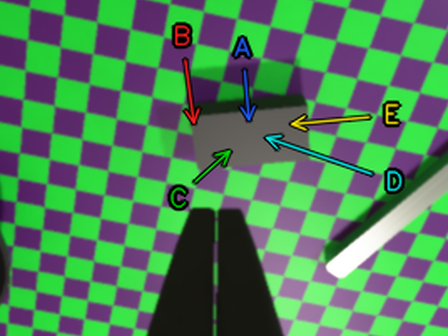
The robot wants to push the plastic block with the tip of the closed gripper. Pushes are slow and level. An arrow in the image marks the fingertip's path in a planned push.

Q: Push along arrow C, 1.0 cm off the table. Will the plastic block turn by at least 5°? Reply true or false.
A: true
